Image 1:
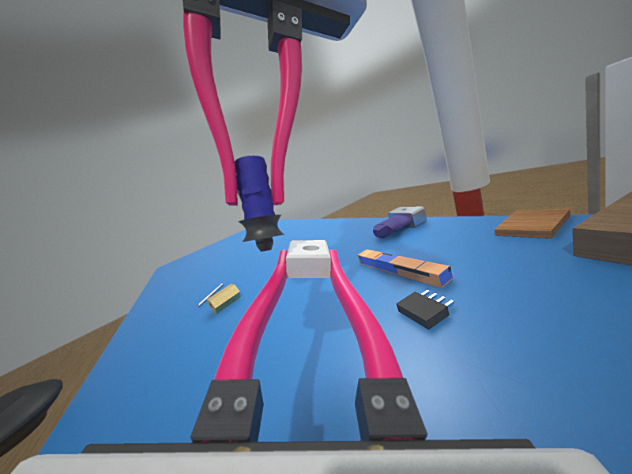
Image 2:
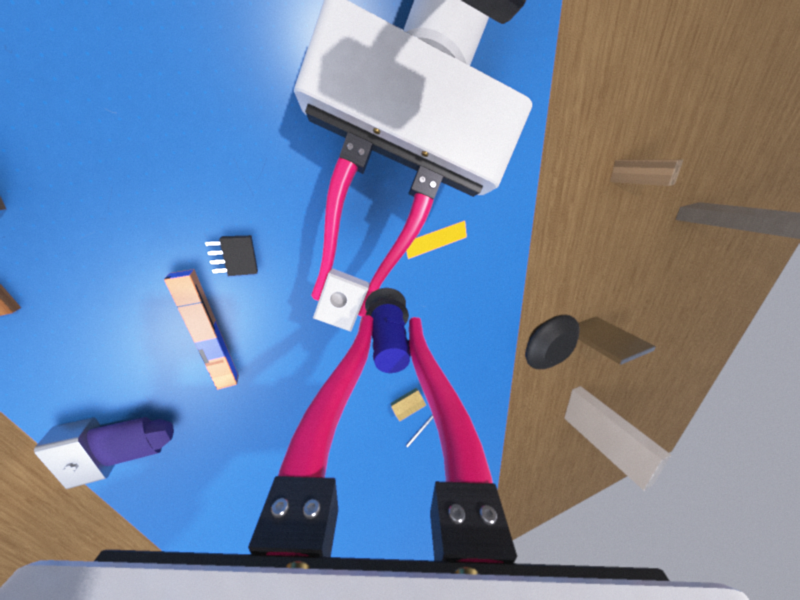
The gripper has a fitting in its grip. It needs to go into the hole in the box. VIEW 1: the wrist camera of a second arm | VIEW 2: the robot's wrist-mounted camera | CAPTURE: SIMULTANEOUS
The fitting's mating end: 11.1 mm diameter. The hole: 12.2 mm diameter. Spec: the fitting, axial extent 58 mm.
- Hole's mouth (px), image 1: (311, 247)
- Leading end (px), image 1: (266, 250)
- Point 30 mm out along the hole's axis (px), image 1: (311, 205)
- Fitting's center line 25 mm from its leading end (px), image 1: (259, 212)
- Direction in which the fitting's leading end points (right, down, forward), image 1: [0.17, 0.98, 0.04]
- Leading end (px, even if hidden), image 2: (384, 298)
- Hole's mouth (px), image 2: (338, 299)
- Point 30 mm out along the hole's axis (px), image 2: (330, 316)
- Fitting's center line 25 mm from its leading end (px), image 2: (387, 321)
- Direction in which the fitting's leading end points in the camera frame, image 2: [-0.09, -0.57, 0.82]
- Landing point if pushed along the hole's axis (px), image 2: (384, 296)
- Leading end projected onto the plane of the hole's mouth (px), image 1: (266, 255)

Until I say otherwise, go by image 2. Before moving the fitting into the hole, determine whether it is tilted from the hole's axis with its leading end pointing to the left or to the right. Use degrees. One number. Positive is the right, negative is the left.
-7.7

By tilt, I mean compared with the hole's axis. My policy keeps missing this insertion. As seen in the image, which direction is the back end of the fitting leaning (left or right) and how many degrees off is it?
Right, 7.7 degrees

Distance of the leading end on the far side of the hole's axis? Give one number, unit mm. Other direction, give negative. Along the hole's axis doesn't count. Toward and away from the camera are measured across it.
-10.3

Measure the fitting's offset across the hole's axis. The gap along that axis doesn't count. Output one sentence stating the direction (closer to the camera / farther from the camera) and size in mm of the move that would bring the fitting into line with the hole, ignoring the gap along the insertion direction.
Move it 10.3 mm farther from the camera.

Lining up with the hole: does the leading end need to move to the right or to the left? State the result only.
Left

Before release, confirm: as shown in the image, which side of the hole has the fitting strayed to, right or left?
Right

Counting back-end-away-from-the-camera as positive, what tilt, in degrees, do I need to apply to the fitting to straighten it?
-14.7 degrees
